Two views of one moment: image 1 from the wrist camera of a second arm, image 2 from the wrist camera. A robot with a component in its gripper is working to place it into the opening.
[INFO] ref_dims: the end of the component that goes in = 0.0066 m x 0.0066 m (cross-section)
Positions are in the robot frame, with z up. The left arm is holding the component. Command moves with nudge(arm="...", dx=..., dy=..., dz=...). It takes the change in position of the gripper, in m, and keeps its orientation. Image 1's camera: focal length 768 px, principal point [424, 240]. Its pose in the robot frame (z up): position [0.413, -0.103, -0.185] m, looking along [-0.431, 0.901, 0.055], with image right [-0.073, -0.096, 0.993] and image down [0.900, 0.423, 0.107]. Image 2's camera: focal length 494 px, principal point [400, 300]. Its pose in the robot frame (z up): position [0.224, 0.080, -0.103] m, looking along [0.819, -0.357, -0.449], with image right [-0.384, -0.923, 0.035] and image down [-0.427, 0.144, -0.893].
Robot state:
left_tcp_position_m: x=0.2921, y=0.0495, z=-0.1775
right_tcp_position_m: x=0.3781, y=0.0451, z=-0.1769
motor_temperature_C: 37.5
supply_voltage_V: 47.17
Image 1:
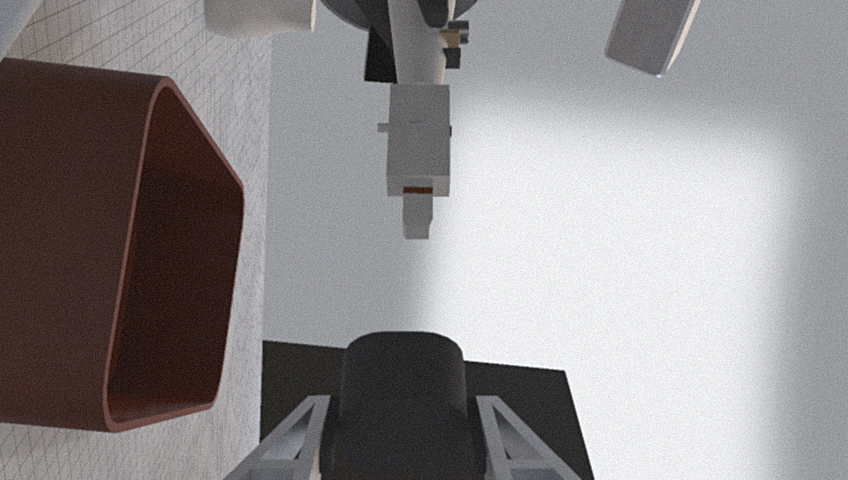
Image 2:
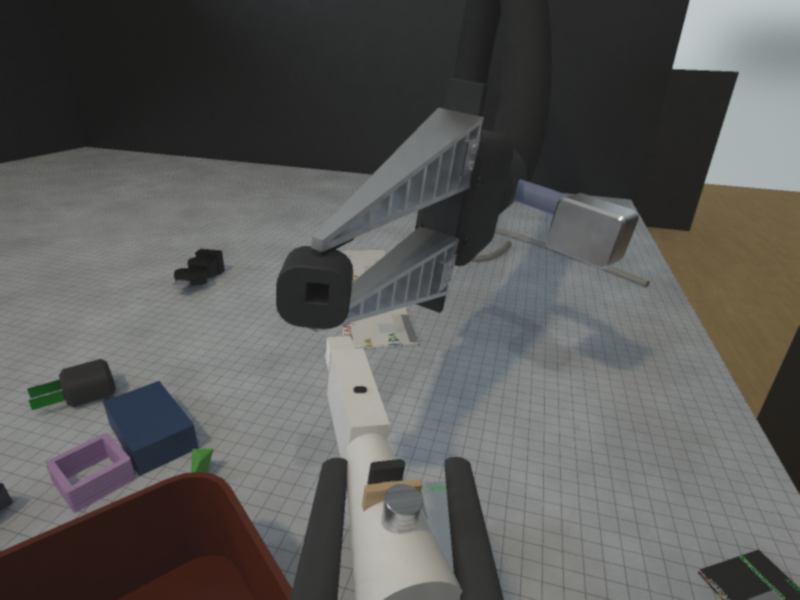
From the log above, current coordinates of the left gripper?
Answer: x=0.2921, y=0.0495, z=-0.1775

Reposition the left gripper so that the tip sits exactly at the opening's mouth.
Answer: nudge(arm="left", dx=0.0299, dy=-0.0020, dz=0.0016)
